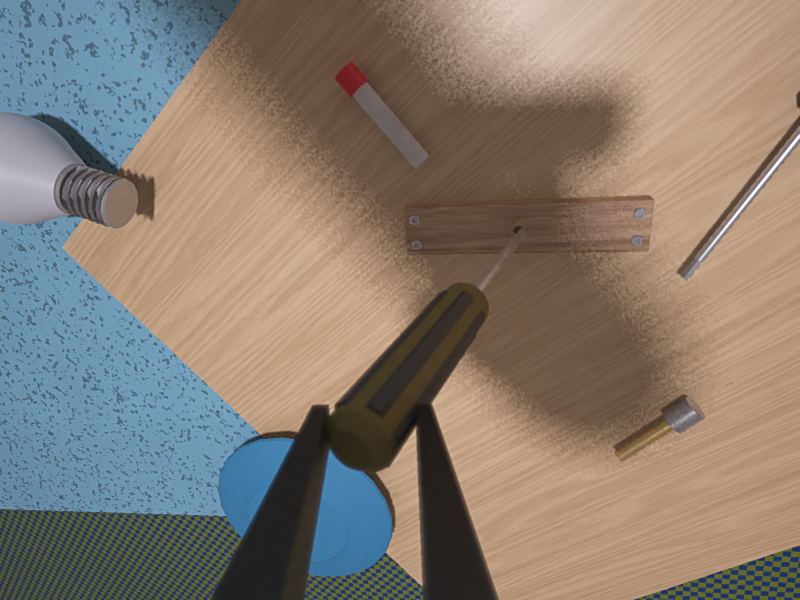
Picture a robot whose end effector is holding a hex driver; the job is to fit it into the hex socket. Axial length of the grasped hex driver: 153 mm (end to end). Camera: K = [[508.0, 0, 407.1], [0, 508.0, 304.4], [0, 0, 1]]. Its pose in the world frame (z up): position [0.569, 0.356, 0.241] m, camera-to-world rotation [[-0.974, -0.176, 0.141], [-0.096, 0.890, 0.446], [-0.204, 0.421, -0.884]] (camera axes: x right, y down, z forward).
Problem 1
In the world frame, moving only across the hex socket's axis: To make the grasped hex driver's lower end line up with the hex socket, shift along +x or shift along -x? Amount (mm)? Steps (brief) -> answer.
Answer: Move right ≈ -1.9 mm, along [-0.99, -0.17, 0.00]
Move farther from the camera ≈ -0.8 mm, along [-0.17, 0.99, 0.00]
x: -1.9 × -0.99 + -0.8 × -0.17 = 2.0 mm
So: 2.0 mm +x
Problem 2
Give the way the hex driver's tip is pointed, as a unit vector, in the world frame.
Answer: [-0.22, -0.04, -0.98]
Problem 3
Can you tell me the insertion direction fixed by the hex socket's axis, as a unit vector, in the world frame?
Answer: [0.00, 0.00, -1.00]
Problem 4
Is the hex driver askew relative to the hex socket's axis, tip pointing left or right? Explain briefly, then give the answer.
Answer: Tip at [522, 232]
50 mm back along its center line: [491, 271]
If it were straight, that would be at [522, 272]
The difference has a component of 30.6 px left
At about 2.77 px/mm, that's 30.6 / 2.77 = 11.0 mm
Its back end leans asin(11.0 / 50) = 13° that way, so its tip points right
So: right
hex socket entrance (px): [518, 230]
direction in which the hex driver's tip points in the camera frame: [0.42, -0.41, 0.81]
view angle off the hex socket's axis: 17 deg
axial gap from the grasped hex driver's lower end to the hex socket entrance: 0.5 mm
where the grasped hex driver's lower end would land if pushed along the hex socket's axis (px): [522, 231]
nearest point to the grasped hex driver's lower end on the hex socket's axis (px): [518, 230]
